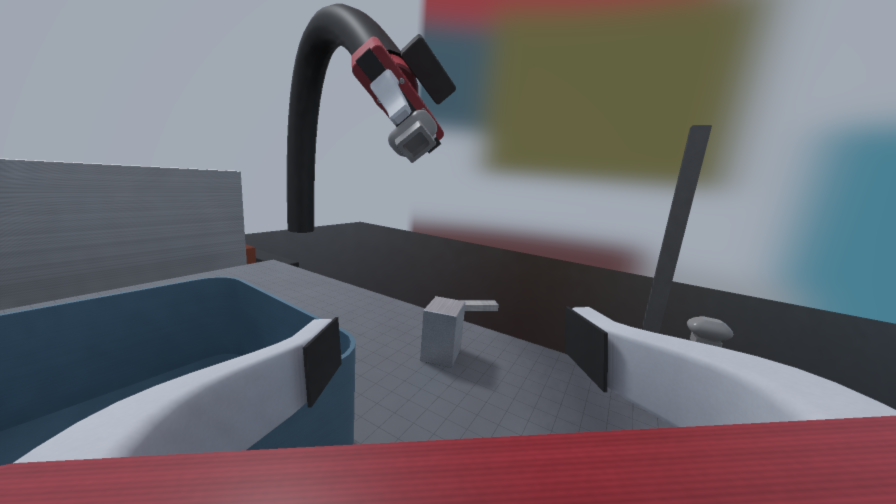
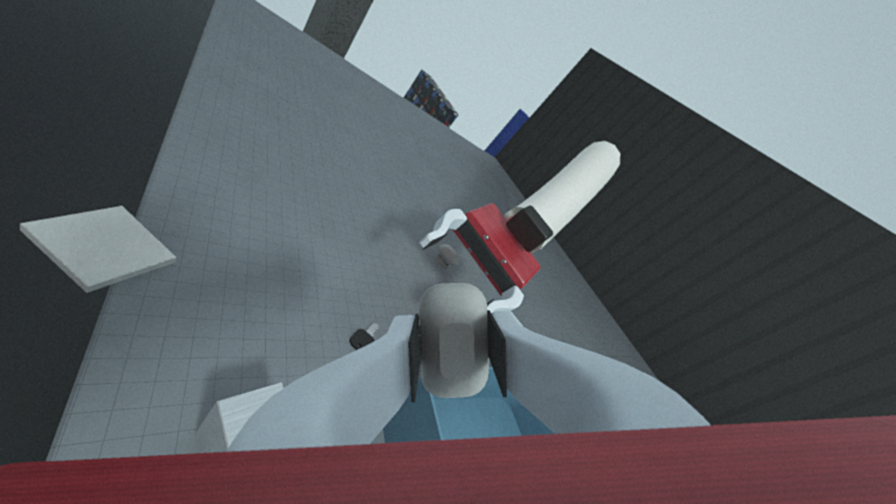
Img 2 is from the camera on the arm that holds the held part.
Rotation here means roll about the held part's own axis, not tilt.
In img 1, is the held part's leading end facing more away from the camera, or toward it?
Toward
